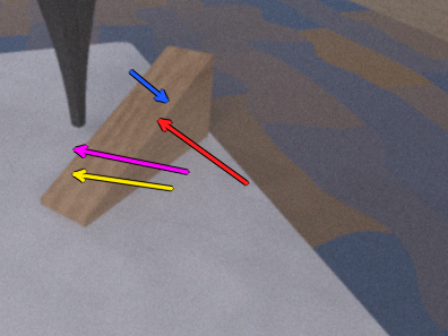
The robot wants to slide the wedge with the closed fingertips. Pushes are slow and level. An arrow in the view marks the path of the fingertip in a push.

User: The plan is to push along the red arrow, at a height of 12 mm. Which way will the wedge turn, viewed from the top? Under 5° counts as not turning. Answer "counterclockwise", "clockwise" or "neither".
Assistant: counterclockwise

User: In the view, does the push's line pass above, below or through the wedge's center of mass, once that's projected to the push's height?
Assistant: Above it

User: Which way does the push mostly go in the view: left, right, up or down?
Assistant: left

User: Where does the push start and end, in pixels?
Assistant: From (246, 183) to (160, 120)
